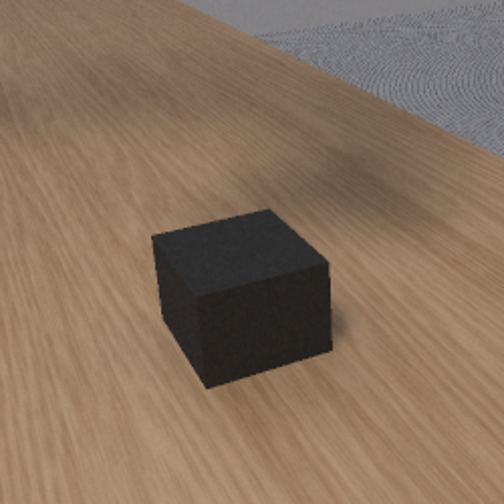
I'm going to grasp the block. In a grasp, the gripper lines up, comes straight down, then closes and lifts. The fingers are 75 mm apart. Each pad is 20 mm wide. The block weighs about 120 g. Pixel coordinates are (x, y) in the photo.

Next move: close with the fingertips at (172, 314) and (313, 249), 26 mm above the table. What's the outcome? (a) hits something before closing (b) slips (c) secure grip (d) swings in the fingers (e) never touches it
c
